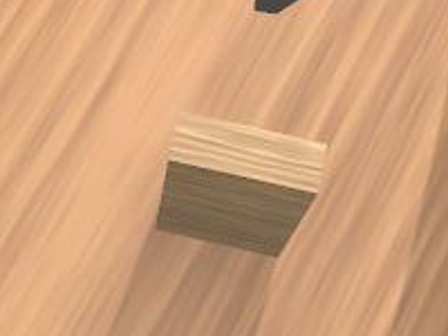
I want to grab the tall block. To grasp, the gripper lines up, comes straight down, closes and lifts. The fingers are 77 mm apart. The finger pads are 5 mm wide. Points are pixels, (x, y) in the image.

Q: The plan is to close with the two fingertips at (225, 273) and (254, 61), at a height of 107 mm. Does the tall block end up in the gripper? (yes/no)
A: no
